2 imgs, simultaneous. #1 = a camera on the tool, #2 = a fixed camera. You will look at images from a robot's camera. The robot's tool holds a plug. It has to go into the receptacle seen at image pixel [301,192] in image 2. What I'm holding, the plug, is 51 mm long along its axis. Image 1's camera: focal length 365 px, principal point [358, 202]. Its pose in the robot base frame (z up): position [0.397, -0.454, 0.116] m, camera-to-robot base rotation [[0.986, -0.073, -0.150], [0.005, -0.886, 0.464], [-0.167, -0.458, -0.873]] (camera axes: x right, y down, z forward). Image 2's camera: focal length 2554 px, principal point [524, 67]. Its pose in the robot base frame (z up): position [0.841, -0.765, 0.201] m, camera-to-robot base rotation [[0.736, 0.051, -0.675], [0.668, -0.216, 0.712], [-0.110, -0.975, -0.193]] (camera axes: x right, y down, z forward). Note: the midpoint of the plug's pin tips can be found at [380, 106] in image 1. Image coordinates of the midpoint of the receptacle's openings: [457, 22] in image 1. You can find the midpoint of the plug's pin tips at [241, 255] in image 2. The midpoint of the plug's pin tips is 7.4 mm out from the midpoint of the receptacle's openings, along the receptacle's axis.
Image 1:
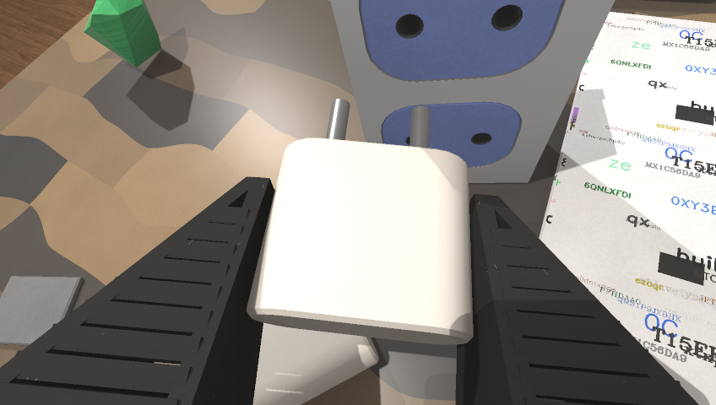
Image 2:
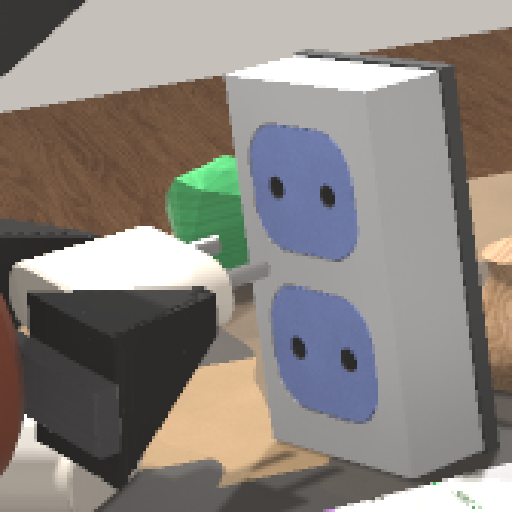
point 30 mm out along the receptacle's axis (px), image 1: [462, 143]
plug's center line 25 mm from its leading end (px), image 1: [371, 199]
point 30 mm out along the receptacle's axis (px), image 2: [195, 224]
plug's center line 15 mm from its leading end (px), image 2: [188, 272]
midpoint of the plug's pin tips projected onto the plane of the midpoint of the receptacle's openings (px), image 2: [266, 247]
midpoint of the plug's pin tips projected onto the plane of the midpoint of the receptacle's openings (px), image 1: [382, 83]
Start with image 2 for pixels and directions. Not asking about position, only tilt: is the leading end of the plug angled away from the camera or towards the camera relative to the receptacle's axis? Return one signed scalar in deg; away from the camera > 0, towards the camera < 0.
-1.0
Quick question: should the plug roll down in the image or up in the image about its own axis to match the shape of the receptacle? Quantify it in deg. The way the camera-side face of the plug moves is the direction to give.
10.1° up
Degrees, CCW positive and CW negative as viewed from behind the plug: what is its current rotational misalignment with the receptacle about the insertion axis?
-10.1°
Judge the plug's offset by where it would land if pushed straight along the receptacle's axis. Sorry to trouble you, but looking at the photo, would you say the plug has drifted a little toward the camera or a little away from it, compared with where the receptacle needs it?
away
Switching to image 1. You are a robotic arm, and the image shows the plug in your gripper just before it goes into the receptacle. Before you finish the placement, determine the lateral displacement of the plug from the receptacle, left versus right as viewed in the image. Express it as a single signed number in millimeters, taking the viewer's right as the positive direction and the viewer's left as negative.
-16.0 mm
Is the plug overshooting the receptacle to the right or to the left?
left
